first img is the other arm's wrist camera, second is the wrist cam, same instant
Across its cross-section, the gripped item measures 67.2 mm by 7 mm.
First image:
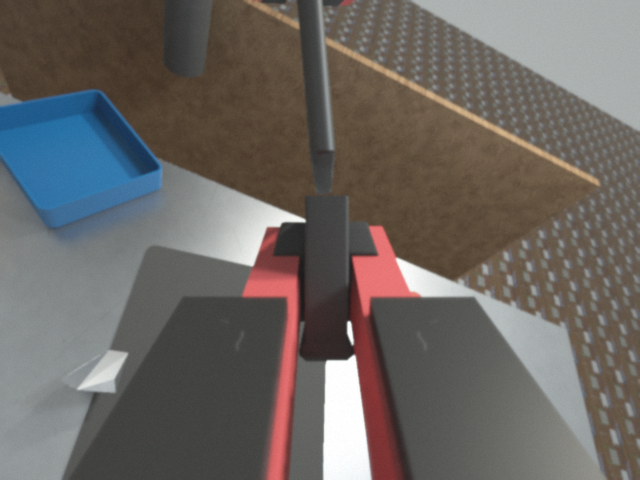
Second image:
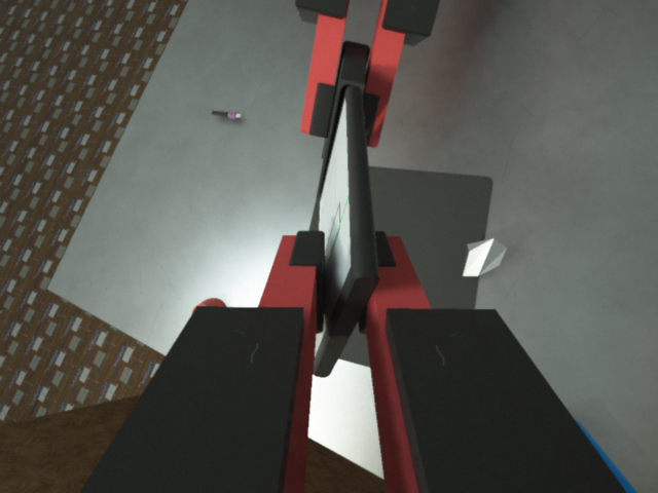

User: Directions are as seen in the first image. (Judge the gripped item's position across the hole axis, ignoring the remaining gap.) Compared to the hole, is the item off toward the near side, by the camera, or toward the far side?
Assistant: Toward the near side, 6.0 mm.

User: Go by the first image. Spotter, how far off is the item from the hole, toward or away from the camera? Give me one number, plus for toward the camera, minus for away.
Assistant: +6.0 mm

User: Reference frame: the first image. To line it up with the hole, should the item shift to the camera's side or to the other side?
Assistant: the other side

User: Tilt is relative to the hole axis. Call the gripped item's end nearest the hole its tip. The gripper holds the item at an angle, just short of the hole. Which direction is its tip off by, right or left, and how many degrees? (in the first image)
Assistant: Right, 5 degrees

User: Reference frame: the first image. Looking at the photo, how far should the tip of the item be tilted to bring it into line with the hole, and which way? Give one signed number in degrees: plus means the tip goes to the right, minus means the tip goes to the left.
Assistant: -5°

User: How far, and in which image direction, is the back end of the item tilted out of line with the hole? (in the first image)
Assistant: 5° to the left
